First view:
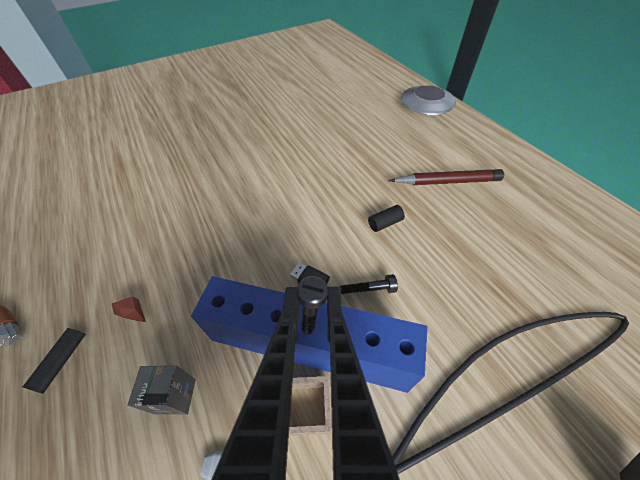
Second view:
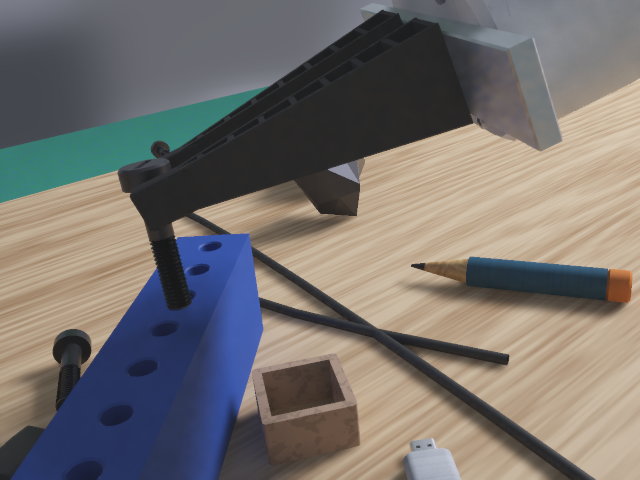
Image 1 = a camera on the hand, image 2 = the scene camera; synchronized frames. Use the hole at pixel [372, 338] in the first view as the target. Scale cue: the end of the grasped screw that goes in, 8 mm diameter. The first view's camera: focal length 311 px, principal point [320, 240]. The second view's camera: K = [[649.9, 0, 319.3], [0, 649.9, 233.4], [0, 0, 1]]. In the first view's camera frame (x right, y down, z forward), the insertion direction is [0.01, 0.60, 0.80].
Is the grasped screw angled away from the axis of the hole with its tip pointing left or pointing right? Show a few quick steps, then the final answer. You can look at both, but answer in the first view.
Tip at [307, 328]
30 mm back along its center line: [311, 304]
If it were straight, that would be at [305, 307]
The difference has a component of 5.0 px right
At about 1.9 px/mm, that's 5.0 / 1.9 = 2.6 mm
Its back end leans asin(2.6 / 30) = 5° that way, so its tip points left
Answer: Left
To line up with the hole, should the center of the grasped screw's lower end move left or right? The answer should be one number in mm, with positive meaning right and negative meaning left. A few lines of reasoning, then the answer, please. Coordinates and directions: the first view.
Tip at [307, 328], hole at [372, 338]
Gap along the axis ≈ 6.8 mm
Pushed straight in, it lands at [308, 332]
Its miss has a component of 64.4 px left
Scale that way ≈ 1.64 px/mm
Offset = 64.4 / 1.64 = 39.3 mm
Answer: 39.3
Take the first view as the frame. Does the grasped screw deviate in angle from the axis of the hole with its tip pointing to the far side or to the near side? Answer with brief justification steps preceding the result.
If it were straight, the grasped screw would be seen about 21° from end-on
It's seen about 25° from end-on
Its back end leans 25 - 21 = 4° to the far side, so its tip points to the near side
Answer: Near side
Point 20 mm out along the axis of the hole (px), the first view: [376, 326]
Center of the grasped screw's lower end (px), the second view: [179, 305]
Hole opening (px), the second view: [197, 269]
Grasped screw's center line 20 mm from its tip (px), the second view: [164, 245]
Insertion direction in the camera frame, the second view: [0.09, 0.91, 0.39]
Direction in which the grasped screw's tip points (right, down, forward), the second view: [0.17, 0.94, 0.31]
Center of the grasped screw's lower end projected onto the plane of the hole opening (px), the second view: [183, 323]
